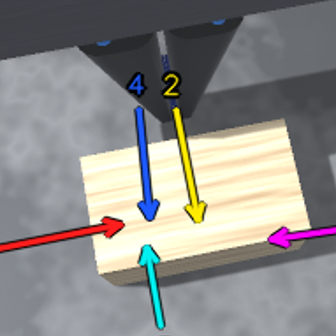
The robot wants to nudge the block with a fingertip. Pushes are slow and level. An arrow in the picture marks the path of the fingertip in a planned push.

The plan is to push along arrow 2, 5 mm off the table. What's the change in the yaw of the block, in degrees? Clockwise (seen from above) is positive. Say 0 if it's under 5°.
0
